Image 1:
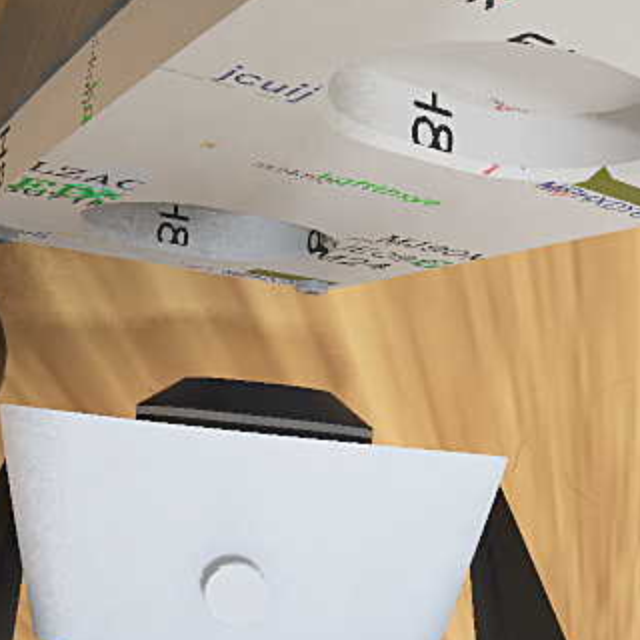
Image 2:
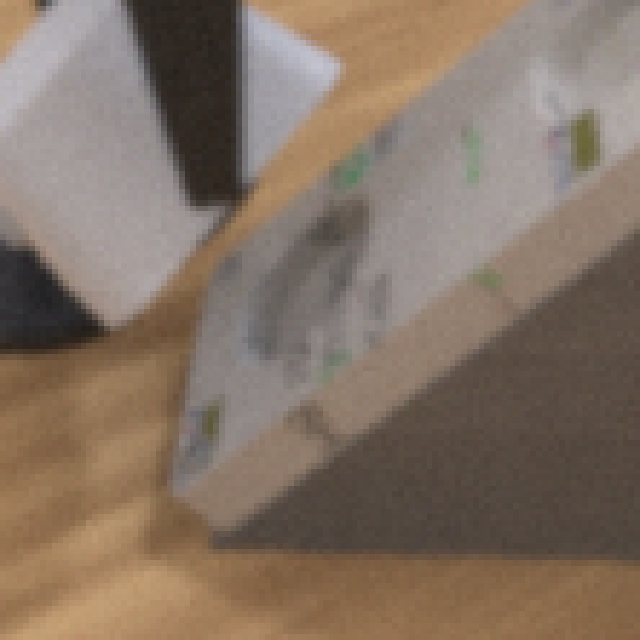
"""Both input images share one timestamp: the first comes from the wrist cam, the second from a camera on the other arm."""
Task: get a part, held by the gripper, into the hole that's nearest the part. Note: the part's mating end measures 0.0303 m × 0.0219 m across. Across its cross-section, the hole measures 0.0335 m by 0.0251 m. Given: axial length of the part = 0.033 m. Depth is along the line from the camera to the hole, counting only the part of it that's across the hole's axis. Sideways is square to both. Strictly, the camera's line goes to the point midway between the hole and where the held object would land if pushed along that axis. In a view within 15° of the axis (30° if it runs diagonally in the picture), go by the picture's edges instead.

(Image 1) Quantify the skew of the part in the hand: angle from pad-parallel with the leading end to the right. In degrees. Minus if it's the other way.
3.6
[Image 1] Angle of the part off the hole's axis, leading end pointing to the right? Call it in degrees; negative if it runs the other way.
2.3
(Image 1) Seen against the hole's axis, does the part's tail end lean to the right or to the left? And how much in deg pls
left, 2.3°
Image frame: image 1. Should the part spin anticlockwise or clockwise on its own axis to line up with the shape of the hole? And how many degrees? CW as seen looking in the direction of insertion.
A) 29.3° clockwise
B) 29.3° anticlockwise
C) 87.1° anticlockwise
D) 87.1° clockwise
A
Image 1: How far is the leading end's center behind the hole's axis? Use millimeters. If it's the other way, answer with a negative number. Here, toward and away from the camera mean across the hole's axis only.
0
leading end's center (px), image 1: [258, 386]
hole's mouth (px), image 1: [206, 235]
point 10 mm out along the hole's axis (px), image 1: [200, 310]
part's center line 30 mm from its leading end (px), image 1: [234, 618]
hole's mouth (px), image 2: [302, 277]
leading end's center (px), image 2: [219, 206]
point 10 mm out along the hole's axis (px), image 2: [253, 234]
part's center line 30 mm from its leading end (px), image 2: [56, 63]
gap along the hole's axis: 19 mm
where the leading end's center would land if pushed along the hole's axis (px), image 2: [316, 291]
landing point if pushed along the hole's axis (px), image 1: [268, 240]
